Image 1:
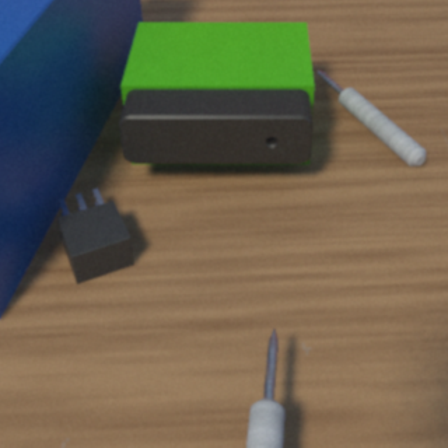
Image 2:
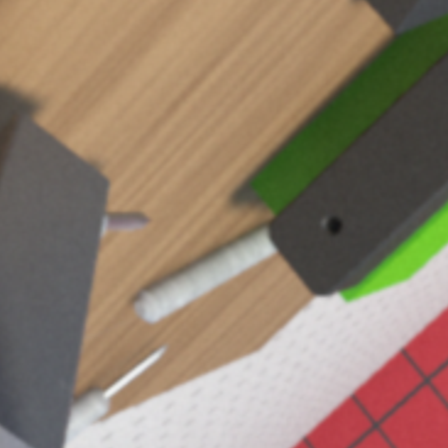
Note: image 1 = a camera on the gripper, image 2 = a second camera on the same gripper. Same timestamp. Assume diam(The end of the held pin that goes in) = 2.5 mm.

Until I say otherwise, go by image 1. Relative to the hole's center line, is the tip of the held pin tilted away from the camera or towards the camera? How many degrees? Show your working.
If it were straight, the held pin would be seen about 52° from end-on
It's seen about 53° from end-on
Its tail end leans 53 - 52 = 1° away from the camera, so its tip points towards the camera
So: 1° towards

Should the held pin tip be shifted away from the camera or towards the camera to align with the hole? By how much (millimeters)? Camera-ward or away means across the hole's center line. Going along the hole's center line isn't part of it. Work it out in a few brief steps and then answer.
Image 1: tip at [274, 328], hole at [271, 142]
Image 2: tip at [150, 220], hole at [332, 225]
Let g be the gap along the axis, d the offset away from image 1's camera, and s the offset to the right in image 1
s ≈ -0.4 mm
In image 1 it looks 43.4 mm out along the axis: 0.61 g + 0.79 d = 43.4
In image 2 it looks -6.0 mm across the axis (down is positive): -0.86 d + 0.51 s = -6.0
Solving: g = 62.4 mm, d = 6.7 mm
So: 6.7 mm towards

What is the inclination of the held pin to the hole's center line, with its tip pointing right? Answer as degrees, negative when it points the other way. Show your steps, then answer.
Tip at [274, 328]
20 mm back along its center line: [267, 407]
If it were straight, that would be at [276, 407]
The difference has a component of 8.5 px left
At about 4.75 px/mm, that's 8.5 / 4.75 = 1.8 mm
Its tail end leans asin(1.8 / 20) = 5° that way, so its tip points right
So: 5

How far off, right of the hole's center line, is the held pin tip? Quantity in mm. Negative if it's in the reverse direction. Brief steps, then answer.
Tip at [274, 328], hole at [271, 142]
Gap along the axis ≈ 62.0 mm
Pushed straight in, it lands at [270, 159]
Its miss has a component of 1.3 px left
Scale that way ≈ 3.33 px/mm
Offset = 1.3 / 3.33 = 0.4 mm
So: -0.4
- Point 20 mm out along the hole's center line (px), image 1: [272, 186]
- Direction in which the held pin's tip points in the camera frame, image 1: [0.09, -0.58, 0.81]
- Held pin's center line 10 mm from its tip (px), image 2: [118, 220]
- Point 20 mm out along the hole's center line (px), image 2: [291, 233]
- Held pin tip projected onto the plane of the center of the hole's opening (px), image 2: [310, 196]
